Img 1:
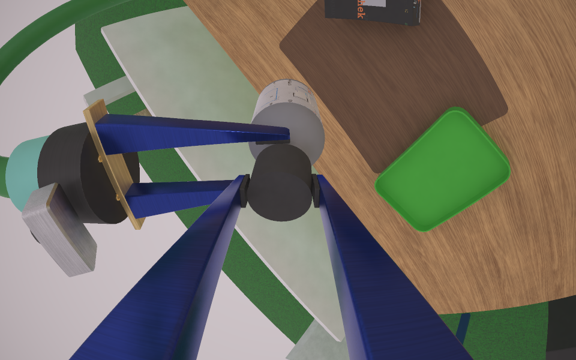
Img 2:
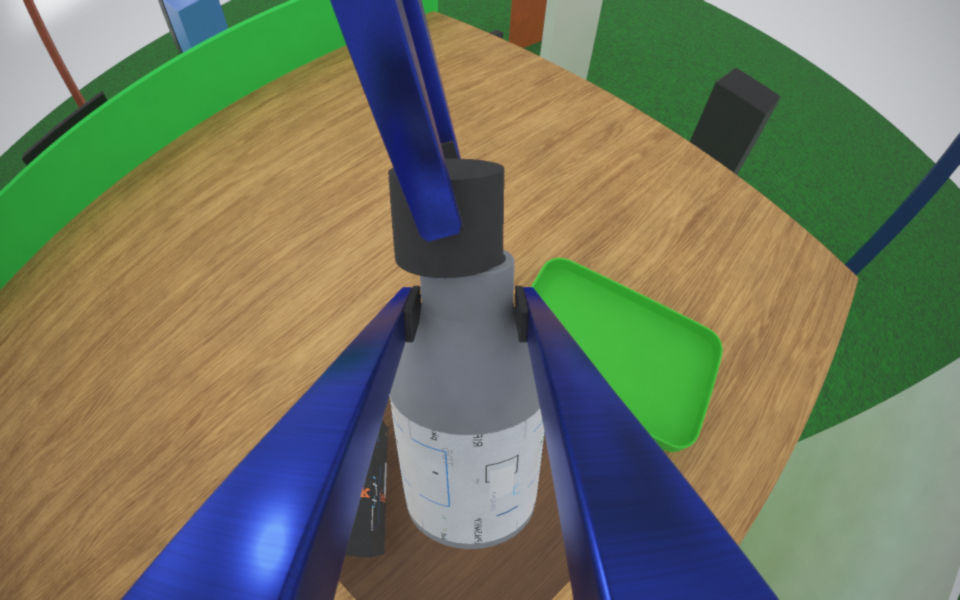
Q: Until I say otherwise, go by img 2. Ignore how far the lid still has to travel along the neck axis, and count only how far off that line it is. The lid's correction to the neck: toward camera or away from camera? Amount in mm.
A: Away from camera, 1.4 mm.
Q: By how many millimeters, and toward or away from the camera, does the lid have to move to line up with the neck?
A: 1.4 mm away from the camera.
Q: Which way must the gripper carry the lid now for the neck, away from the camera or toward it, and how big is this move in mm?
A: Away from the camera, 1.4 mm.
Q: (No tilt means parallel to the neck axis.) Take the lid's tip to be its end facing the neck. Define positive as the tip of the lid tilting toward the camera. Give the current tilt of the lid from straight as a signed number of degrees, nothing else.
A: -3
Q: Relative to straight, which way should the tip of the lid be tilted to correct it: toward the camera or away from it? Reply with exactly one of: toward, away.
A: toward
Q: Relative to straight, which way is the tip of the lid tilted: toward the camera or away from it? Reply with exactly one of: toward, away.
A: away
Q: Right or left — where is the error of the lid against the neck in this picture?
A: Left
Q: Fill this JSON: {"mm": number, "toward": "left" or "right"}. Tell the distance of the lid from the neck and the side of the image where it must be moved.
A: {"mm": 5.4, "toward": "right"}
